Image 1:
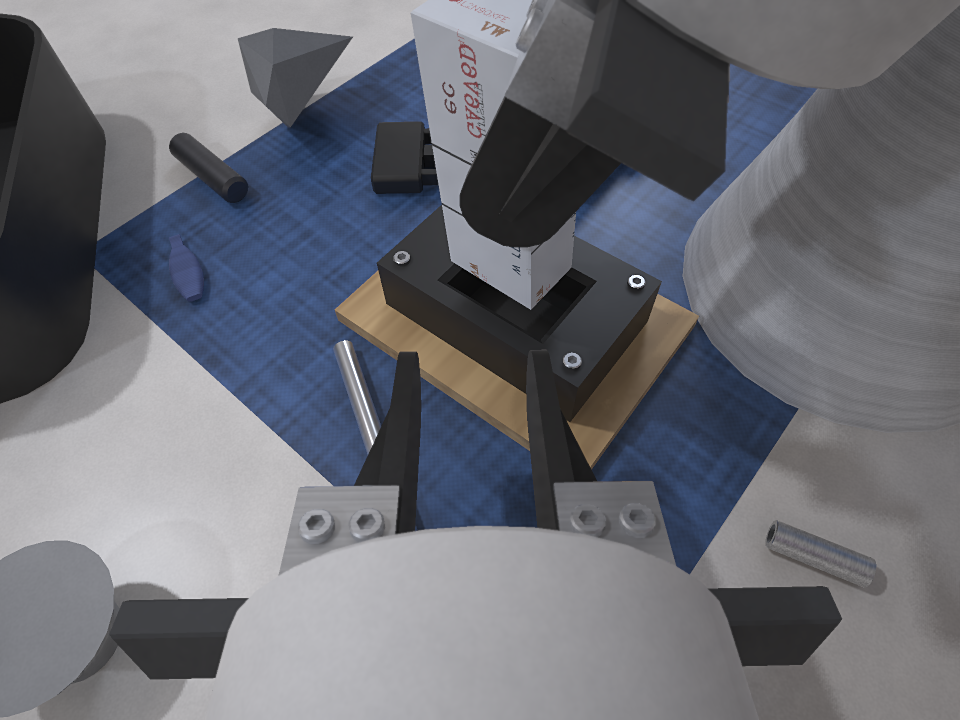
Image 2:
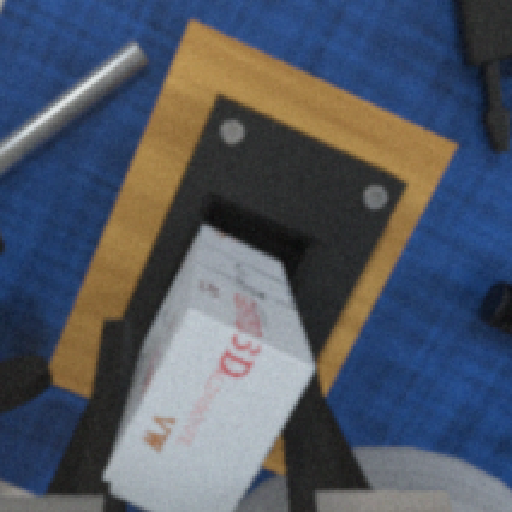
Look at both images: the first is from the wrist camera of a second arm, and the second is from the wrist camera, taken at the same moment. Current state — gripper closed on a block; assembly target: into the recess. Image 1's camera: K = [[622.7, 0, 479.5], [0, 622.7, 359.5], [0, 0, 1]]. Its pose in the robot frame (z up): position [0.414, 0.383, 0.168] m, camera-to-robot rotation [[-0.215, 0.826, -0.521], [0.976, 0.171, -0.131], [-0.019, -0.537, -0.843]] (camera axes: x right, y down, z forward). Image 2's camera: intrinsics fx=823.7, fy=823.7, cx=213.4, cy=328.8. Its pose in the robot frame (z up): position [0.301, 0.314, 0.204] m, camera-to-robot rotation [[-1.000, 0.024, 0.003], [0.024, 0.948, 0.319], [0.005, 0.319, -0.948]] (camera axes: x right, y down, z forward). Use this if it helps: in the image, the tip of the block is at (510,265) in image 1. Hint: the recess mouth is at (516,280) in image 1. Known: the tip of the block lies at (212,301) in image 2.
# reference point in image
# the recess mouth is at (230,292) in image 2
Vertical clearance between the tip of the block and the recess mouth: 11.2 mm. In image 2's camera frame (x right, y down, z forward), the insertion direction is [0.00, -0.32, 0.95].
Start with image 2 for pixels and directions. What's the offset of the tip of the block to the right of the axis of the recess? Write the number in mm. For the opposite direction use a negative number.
-4.1
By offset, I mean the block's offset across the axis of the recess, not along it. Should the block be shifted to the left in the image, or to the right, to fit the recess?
It should be shifted to the right.
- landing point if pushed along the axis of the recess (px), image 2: (211,287)
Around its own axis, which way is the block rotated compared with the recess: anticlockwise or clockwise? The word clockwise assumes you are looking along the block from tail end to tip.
clockwise
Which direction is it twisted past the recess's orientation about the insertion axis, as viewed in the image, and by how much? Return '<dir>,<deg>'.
clockwise,2
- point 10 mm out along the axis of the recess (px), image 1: (517,257)
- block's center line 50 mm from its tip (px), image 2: (207,380)
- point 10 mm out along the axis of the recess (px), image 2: (231,305)
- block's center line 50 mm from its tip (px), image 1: (503,105)
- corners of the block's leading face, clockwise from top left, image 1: (451,261), (492,223), (571,268), (530,310)
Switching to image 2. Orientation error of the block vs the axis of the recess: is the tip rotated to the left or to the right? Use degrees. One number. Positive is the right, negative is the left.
1
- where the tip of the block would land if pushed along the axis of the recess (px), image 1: (509,290)
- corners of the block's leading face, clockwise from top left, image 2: (203,224), (280,262), (220,375), (145,340)
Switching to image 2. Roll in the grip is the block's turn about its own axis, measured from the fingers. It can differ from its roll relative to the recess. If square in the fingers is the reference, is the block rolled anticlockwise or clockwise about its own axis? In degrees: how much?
clockwise, 27°
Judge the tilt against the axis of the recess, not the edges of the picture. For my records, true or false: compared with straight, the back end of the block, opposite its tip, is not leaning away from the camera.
True
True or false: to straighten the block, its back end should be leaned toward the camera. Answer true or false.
false
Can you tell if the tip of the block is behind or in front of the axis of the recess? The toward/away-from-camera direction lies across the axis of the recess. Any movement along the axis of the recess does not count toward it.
in front
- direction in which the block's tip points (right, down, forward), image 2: [0.01, -0.27, 0.96]
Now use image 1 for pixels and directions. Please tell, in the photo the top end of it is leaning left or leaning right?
left
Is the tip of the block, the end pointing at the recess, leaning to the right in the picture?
Yes
